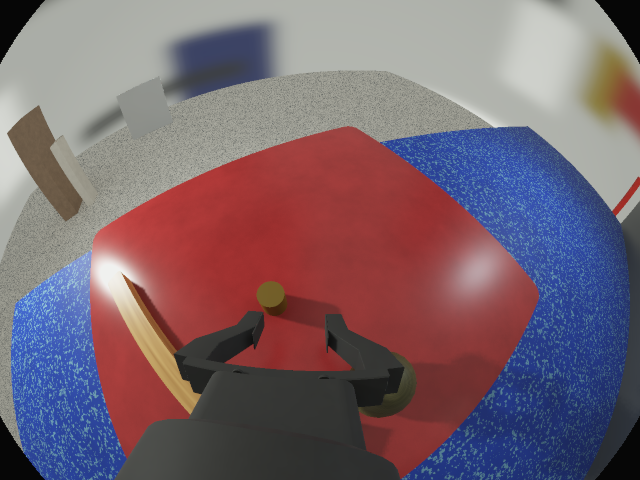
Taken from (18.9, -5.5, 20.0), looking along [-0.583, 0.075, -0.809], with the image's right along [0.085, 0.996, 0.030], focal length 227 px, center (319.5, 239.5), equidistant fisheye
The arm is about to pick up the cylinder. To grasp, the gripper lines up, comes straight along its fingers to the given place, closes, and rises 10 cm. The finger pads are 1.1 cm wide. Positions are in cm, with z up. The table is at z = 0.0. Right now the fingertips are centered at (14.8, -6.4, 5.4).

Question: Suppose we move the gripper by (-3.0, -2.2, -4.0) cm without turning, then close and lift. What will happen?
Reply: It's held firmly, and lifts cleanly.
